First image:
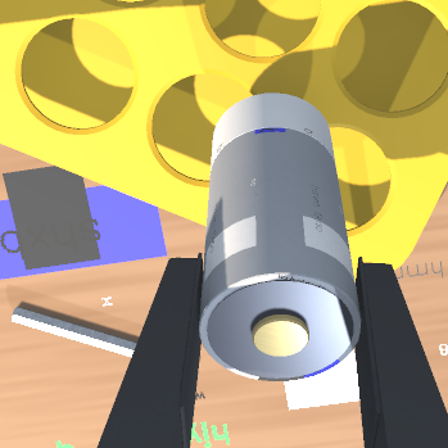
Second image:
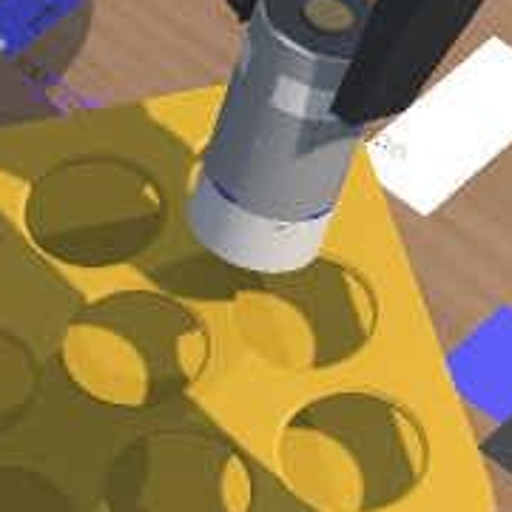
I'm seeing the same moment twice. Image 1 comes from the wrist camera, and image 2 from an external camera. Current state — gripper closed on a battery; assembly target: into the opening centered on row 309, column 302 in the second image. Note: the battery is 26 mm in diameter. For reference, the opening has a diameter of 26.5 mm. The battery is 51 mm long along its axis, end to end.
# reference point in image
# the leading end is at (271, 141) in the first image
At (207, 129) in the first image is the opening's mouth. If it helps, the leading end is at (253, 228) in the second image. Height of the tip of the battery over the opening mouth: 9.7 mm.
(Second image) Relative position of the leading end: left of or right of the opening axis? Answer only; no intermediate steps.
Left
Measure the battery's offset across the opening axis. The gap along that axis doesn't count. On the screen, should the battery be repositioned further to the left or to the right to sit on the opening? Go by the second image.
It should be repositioned further to the right.
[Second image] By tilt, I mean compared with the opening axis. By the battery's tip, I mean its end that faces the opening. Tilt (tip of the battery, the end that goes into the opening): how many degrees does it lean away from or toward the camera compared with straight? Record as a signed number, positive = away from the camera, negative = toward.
-14°
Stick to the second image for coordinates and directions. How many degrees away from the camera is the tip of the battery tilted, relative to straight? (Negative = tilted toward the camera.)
-14°
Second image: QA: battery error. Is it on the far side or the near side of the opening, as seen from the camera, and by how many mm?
Far side, 11.3 mm
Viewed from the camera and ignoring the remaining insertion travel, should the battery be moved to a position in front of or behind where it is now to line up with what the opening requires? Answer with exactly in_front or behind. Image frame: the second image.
in_front
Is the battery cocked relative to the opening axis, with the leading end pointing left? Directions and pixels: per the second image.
Yes
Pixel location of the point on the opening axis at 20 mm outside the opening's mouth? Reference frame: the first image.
(198, 157)
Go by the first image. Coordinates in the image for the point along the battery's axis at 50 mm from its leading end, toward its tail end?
(280, 332)
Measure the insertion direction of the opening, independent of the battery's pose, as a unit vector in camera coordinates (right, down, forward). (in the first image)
[0.02, -0.19, 0.98]
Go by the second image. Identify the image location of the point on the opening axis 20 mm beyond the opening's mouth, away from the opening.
(306, 245)
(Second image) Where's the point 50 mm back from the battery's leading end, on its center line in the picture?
(327, 17)
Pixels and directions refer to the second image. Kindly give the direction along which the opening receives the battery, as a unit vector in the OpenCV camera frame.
[-0.04, 0.59, 0.80]
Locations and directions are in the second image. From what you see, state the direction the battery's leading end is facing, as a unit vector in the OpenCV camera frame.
[-0.28, 0.74, 0.61]
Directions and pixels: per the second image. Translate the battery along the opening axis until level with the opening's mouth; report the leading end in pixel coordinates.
(252, 259)
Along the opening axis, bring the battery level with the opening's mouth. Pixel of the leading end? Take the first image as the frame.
(272, 128)
